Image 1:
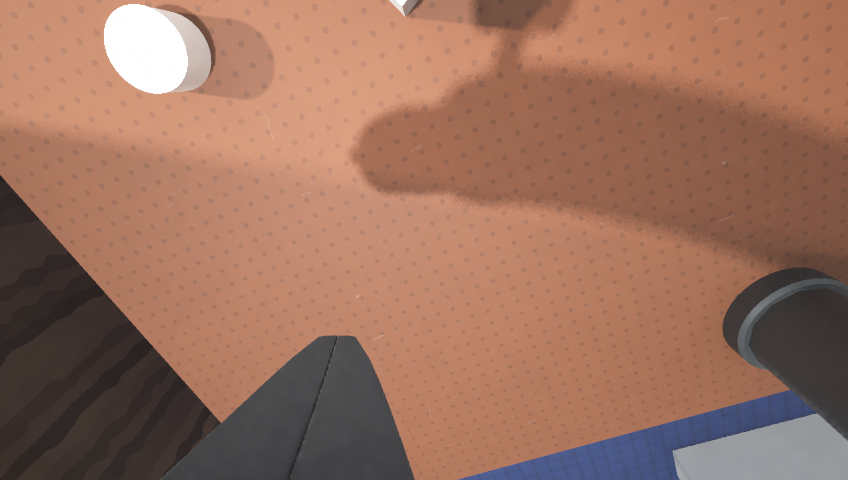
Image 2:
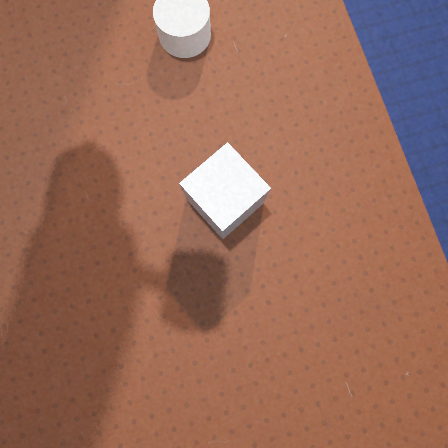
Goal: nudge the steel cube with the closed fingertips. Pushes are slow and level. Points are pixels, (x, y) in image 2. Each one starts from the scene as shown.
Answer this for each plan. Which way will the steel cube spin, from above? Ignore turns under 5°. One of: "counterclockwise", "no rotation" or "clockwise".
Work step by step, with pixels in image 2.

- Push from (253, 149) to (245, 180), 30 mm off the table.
Center of mass: (225, 194)
Looking along the push, its line passes 12 mm left of the center of mass.
Pushing on the left turns it clockwise.
Answer: clockwise

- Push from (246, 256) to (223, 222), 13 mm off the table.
Center of mass: (225, 194)
Looking along the push, its line passes 12 mm left of the center of mass.
Pushing on the left turns it clockwise.
Answer: clockwise

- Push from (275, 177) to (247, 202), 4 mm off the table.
Center of mass: (225, 194)
Looking along the push, its line passes 13 mm left of the center of mass.
Pushing on the left turns it clockwise.
Answer: clockwise

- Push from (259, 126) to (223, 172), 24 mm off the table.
Center of mass: (225, 194)
Looking along the push, its line passes 10 mm right of the center of mass.
Pushing on the right turns it counterclockwise.
Answer: counterclockwise

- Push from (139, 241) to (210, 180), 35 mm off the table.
Center of mass: (225, 194)
Looking along the push, its line passes 12 mm left of the center of mass.
Pushing on the left turns it clockwise.
Answer: clockwise

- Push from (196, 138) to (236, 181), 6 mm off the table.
Center of mass: (225, 194)
Looking along the push, its line passes 16 mm left of the center of mass.
Pushing on the left turns it clockwise.
Answer: clockwise
